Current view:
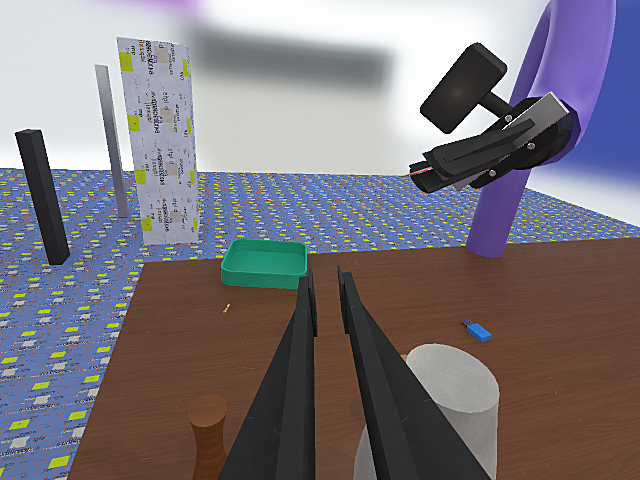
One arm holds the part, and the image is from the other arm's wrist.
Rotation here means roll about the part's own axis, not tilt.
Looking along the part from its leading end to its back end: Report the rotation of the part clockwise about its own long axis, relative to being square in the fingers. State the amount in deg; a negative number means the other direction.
26
